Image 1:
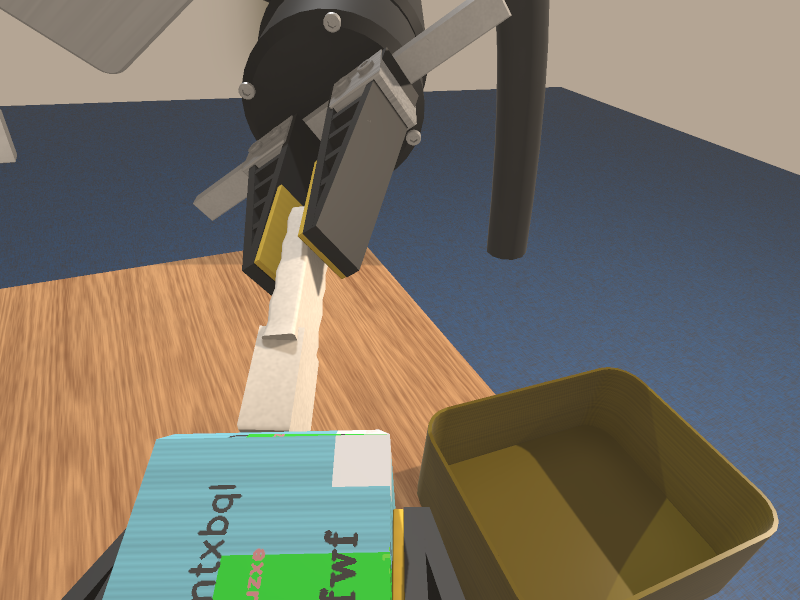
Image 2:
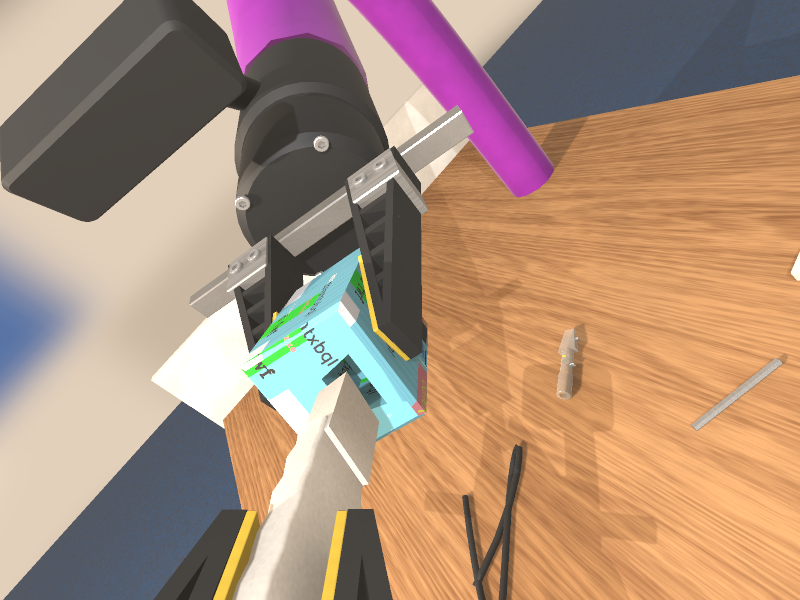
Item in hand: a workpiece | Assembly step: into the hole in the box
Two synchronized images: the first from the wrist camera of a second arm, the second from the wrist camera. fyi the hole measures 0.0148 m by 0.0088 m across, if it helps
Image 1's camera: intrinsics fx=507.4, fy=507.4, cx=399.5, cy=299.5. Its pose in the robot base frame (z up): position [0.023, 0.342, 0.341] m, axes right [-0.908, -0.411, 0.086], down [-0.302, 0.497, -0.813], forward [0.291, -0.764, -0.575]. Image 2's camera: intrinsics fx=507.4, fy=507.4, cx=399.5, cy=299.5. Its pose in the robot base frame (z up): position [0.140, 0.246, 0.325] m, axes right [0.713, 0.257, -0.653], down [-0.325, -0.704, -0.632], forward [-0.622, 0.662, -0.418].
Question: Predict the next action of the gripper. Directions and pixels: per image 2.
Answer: Turn the workpiece 6° counterclockwise, as seen from its tail end. Then slide it straight in.
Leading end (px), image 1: (274, 447)
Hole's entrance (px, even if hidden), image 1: (268, 485)
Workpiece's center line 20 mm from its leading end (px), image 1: (291, 347)
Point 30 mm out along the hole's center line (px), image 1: (294, 331)
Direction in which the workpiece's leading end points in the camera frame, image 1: [0.01, 0.74, -0.68]
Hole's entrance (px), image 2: (352, 388)
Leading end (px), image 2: (347, 402)
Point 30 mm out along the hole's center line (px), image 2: (326, 478)
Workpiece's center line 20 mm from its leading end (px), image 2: (330, 463)
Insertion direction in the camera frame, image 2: [0.06, -0.35, 0.94]
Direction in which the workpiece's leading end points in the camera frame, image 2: [0.06, -0.35, 0.94]
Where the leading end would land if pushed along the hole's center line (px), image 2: (351, 388)
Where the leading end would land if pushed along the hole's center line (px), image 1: (268, 485)
